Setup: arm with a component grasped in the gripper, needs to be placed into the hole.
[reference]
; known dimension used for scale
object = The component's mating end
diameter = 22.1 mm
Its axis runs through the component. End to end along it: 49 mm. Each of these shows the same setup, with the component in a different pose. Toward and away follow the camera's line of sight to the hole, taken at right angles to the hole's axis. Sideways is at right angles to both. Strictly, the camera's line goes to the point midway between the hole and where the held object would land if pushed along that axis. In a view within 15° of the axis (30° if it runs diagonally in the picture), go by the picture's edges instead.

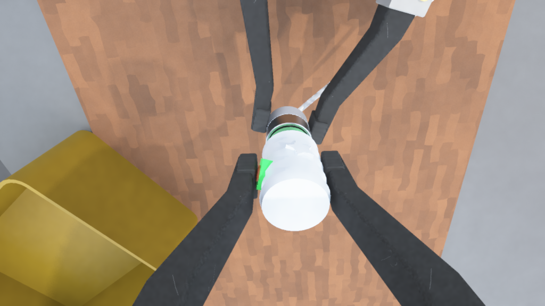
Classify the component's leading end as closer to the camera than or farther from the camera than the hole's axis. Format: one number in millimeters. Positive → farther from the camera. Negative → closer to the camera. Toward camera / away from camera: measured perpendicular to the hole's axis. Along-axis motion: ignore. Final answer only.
0

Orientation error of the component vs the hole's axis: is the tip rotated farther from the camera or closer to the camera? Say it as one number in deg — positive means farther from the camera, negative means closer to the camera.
0

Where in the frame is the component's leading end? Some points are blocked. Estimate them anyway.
(289, 145)

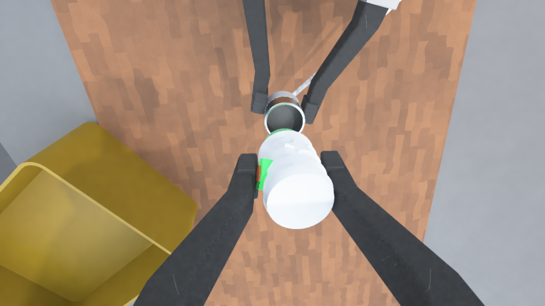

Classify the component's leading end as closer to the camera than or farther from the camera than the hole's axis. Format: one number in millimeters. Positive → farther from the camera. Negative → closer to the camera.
3

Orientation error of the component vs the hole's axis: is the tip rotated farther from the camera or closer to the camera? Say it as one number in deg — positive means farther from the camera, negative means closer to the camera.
1

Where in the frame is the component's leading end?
(283, 146)

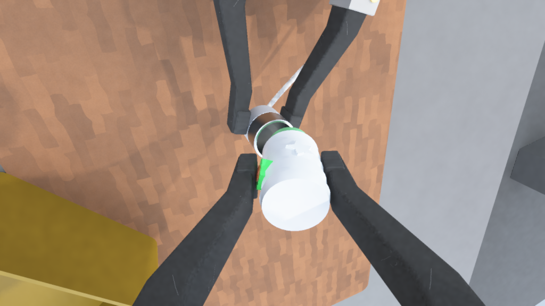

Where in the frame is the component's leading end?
(289, 145)

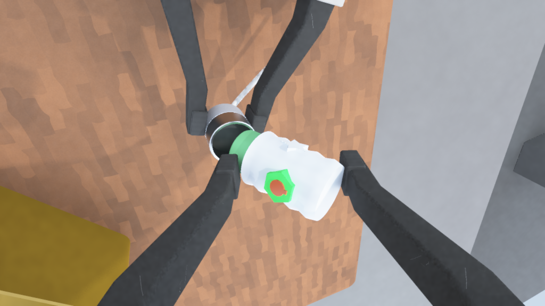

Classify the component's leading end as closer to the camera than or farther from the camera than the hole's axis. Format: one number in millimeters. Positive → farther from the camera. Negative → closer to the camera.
2

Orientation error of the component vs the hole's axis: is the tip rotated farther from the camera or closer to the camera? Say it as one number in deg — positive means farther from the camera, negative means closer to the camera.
-17

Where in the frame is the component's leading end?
(243, 149)

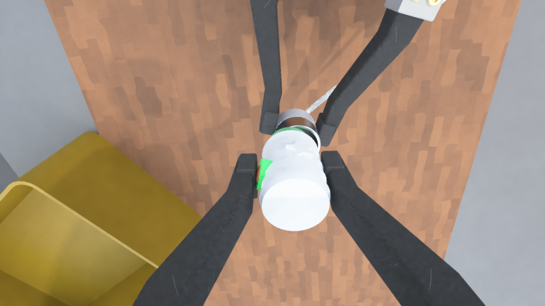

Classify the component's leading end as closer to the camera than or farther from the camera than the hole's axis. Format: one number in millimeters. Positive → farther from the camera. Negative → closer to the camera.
-2

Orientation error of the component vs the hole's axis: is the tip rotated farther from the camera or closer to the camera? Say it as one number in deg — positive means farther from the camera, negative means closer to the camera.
0

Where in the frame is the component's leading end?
(289, 145)

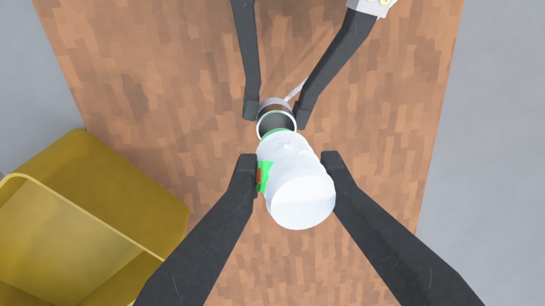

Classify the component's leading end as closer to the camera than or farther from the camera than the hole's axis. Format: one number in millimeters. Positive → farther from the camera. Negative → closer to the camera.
-2

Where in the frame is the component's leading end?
(278, 146)

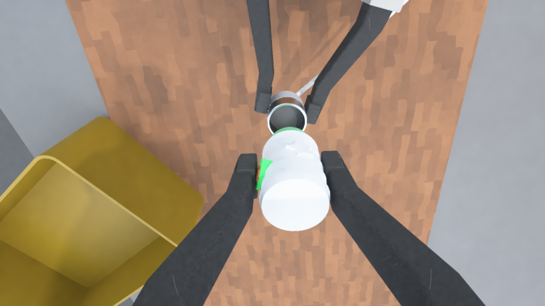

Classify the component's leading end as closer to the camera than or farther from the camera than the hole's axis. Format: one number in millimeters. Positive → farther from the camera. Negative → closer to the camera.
0

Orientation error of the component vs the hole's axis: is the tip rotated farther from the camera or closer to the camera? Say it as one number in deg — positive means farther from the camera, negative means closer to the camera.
0

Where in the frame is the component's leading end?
(289, 145)

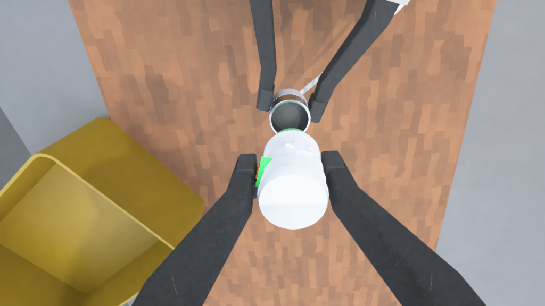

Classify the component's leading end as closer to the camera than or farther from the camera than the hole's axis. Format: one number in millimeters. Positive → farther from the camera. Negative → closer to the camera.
5

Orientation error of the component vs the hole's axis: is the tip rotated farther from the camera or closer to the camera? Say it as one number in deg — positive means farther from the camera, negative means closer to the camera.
1

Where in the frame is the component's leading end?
(291, 146)
